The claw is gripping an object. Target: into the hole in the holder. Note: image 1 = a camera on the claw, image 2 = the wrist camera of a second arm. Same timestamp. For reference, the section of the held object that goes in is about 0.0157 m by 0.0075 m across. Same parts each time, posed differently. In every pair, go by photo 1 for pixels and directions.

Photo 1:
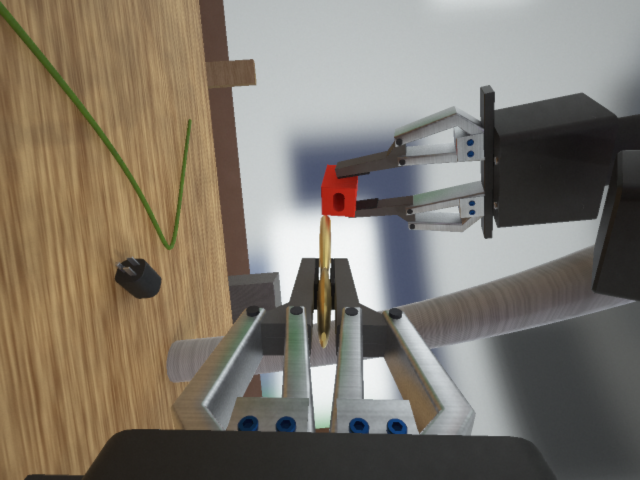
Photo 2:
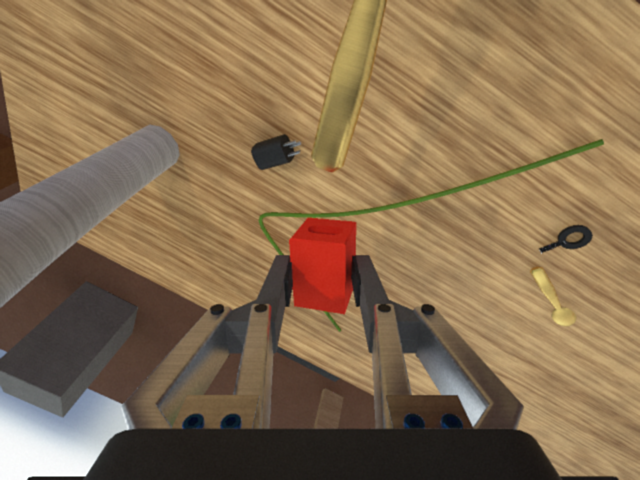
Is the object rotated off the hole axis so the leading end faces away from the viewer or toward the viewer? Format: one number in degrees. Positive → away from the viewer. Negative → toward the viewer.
19

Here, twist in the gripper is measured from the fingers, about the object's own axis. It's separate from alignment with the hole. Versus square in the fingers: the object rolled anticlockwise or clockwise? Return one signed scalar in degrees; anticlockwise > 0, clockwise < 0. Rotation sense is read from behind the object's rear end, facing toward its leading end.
0

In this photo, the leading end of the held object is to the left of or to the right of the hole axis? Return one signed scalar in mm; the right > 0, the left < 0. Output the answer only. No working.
-6.5

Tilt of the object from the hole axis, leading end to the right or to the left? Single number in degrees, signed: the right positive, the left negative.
-4

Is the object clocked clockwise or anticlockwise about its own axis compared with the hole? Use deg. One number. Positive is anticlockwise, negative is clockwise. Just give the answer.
0

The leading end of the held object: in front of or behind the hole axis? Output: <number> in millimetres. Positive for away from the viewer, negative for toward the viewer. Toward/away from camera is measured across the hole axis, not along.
2.3

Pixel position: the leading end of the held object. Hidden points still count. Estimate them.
(325, 224)

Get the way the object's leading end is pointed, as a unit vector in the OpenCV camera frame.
[0.01, -0.35, 0.94]

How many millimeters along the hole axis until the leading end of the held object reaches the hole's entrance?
28.1 mm

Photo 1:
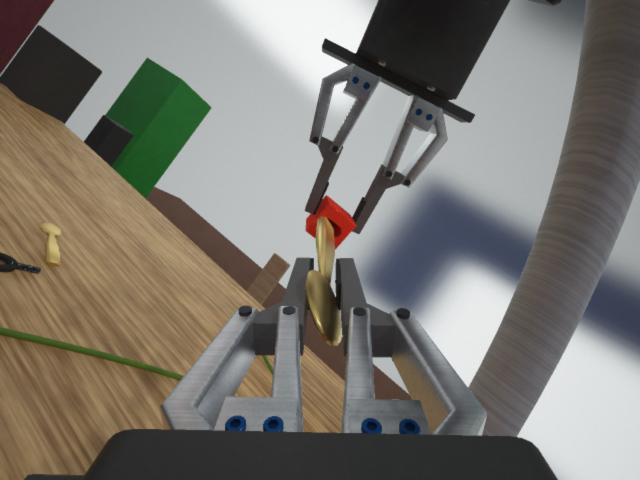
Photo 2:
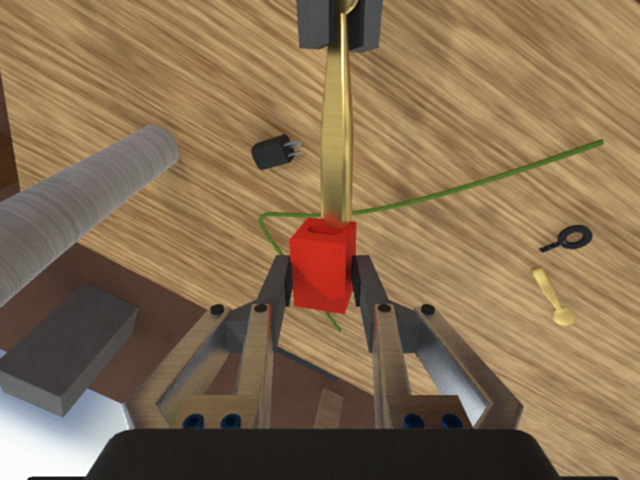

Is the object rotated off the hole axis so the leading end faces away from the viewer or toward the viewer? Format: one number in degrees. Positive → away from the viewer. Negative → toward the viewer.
-3

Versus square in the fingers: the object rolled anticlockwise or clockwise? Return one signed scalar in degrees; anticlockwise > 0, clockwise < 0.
31

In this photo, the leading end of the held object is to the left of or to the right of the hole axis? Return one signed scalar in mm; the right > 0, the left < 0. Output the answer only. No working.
-3.3

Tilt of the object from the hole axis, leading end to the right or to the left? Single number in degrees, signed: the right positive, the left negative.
4

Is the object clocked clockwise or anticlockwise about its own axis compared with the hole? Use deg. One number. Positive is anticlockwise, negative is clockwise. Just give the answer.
-19

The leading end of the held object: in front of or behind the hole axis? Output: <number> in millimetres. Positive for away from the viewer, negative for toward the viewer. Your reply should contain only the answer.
-4.2

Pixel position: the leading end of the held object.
(325, 224)

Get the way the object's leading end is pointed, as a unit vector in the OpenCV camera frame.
[0.01, -0.35, 0.94]

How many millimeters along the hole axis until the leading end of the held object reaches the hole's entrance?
2.7 mm

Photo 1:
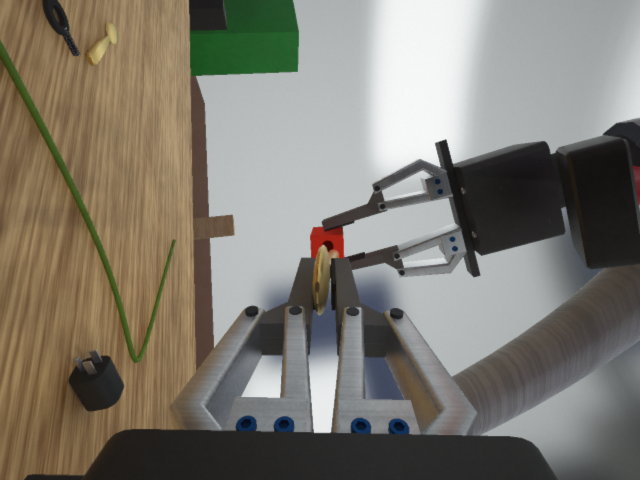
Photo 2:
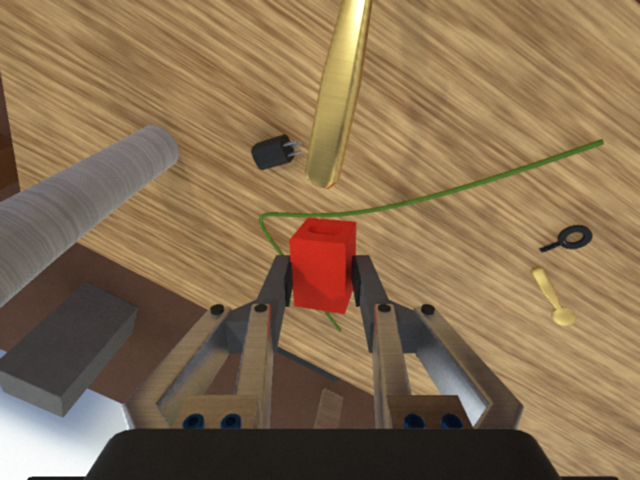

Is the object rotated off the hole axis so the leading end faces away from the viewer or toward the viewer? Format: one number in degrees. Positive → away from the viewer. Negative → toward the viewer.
12

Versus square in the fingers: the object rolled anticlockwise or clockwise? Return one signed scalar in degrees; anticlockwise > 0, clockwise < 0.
-1

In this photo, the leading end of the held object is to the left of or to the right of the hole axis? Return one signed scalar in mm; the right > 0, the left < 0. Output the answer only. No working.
4.7

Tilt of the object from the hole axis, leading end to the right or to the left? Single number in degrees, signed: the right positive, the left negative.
3

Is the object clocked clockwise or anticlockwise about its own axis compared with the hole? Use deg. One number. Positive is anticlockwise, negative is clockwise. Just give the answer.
-3

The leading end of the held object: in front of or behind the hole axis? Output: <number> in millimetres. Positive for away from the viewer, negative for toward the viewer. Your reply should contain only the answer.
0.2

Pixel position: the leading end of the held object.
(333, 260)

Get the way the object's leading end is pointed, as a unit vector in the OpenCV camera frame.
[0.08, 0.00, 1.00]

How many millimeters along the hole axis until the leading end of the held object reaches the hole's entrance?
23.4 mm

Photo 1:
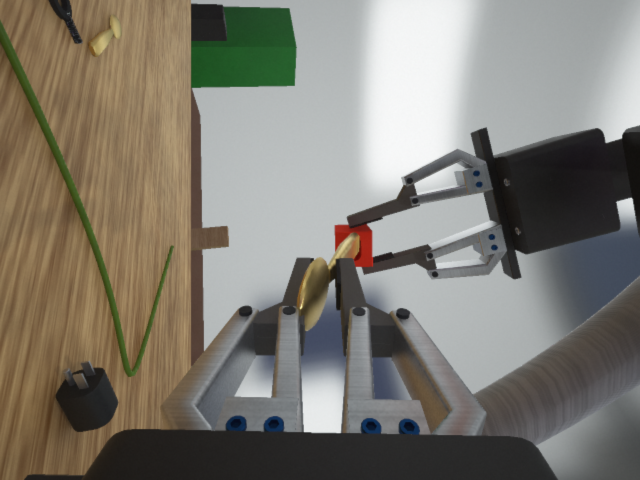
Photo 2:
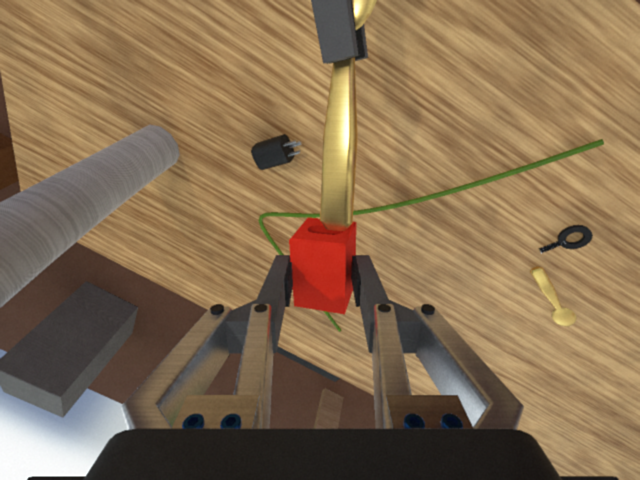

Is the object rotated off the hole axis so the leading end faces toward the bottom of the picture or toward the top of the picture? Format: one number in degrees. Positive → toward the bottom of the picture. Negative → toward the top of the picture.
-1

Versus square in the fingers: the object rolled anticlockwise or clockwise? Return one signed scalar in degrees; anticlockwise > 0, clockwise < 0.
0

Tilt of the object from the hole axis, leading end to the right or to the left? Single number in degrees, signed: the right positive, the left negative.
14

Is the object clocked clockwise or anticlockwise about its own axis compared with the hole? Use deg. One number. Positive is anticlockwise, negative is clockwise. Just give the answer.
-3

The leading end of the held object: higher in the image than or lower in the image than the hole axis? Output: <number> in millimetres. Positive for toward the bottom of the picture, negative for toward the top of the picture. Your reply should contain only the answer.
-5.2

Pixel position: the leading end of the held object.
(355, 242)

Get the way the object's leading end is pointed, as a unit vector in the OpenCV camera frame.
[0.25, -0.18, 0.95]

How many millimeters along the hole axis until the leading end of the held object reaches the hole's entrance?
0.7 mm

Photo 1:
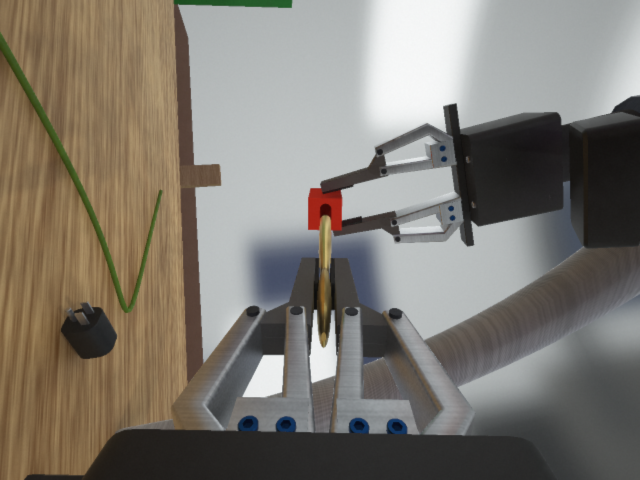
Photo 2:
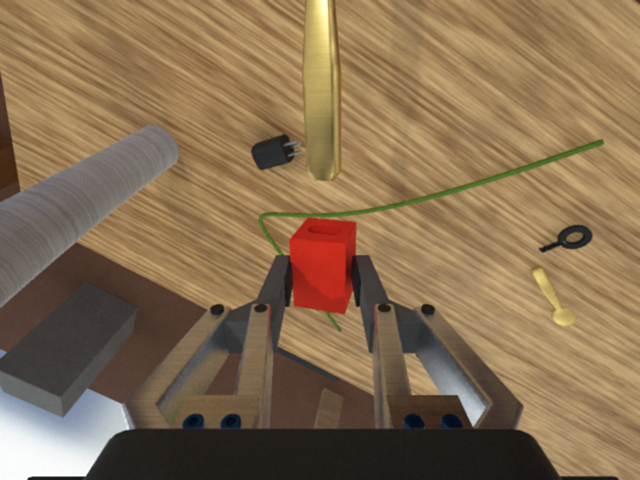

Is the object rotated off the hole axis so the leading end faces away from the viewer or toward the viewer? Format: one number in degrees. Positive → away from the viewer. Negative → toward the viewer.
0

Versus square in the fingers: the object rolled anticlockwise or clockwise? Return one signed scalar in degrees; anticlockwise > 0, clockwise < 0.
0

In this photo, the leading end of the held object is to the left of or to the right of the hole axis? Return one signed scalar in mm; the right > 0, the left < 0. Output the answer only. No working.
0.0

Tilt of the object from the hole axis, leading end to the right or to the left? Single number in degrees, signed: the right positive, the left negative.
0

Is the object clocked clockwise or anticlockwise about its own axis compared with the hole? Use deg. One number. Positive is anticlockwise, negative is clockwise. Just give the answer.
0

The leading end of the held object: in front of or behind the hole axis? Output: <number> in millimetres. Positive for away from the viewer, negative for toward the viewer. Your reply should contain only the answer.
0.0

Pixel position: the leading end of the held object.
(325, 224)

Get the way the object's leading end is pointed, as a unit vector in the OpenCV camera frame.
[0.01, -0.35, 0.94]

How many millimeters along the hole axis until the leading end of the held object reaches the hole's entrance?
24.8 mm
